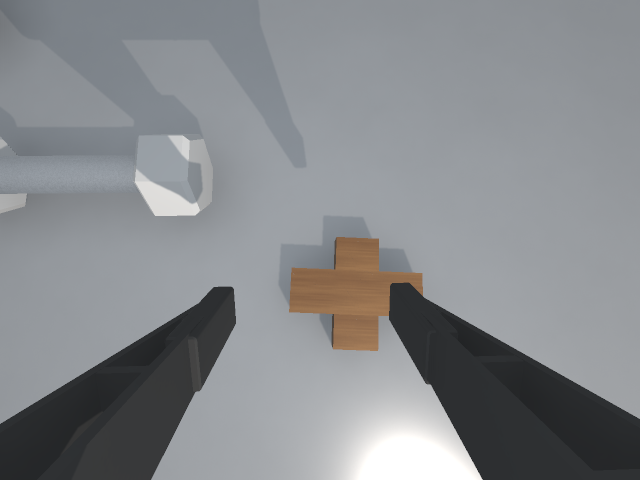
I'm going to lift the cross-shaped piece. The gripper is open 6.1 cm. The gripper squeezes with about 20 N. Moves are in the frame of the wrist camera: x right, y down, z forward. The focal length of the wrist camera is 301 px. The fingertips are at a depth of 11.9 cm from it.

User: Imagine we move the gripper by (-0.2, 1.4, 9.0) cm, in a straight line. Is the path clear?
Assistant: No.
